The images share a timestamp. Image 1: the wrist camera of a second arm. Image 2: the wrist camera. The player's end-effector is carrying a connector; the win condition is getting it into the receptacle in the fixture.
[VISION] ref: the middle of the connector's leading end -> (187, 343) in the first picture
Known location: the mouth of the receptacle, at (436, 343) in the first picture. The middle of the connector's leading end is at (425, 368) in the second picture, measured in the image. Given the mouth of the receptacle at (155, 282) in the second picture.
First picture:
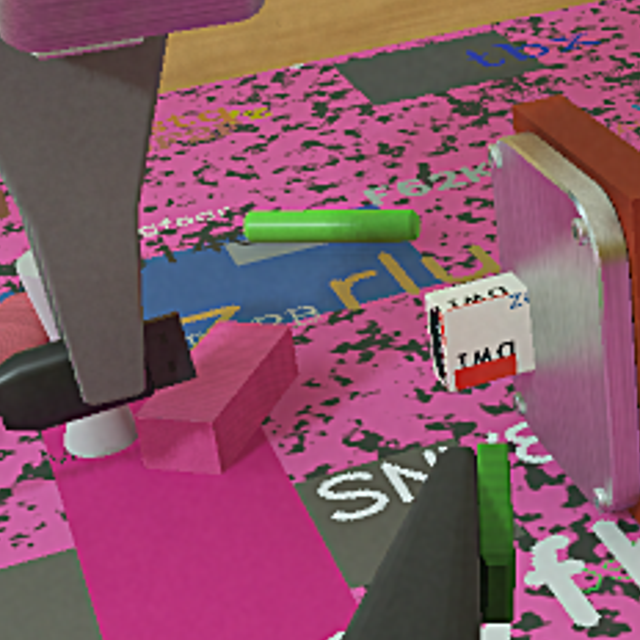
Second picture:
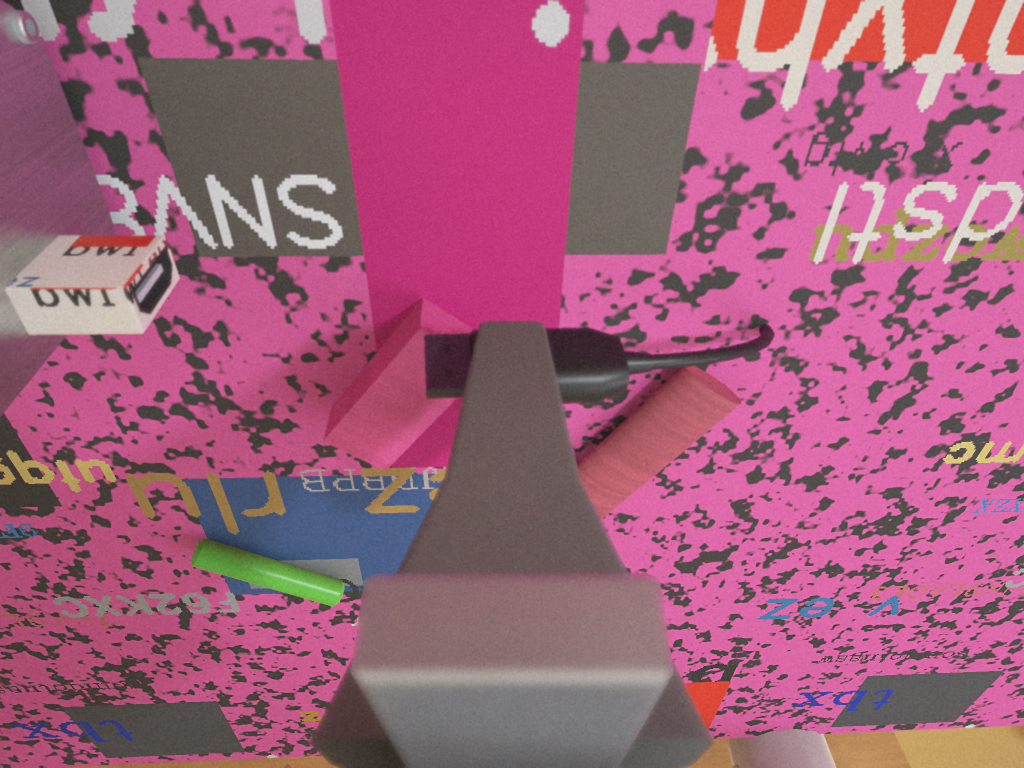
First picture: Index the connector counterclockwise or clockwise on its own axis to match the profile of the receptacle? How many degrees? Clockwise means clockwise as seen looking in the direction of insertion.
10° clockwise

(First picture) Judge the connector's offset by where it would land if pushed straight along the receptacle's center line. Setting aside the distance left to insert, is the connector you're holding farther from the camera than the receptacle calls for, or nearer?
Farther

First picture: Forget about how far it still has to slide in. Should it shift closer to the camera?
Yes

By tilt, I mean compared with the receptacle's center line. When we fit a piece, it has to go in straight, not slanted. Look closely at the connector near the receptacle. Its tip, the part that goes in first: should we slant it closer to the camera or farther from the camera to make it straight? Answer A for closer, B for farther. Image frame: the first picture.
B

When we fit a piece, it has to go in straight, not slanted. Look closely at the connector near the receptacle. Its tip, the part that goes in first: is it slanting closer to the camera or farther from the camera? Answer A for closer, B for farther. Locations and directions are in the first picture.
A

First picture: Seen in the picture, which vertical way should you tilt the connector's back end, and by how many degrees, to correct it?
Up, 3°

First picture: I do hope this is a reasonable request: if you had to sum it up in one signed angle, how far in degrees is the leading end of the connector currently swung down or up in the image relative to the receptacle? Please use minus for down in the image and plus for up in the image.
+3°

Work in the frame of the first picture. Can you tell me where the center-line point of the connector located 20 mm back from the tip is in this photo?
(89, 373)

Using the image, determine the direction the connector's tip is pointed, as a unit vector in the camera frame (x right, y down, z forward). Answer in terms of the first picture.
[0.93, -0.29, 0.23]

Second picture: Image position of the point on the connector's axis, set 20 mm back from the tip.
(528, 366)

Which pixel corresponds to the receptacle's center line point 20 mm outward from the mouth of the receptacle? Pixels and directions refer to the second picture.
(268, 282)

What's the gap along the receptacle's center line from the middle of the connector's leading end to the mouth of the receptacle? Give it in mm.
47.7 mm

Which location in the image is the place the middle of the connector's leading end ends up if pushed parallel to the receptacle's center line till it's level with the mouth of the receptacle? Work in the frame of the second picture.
(168, 371)

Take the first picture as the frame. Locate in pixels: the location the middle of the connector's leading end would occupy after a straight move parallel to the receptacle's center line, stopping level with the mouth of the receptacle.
(409, 286)
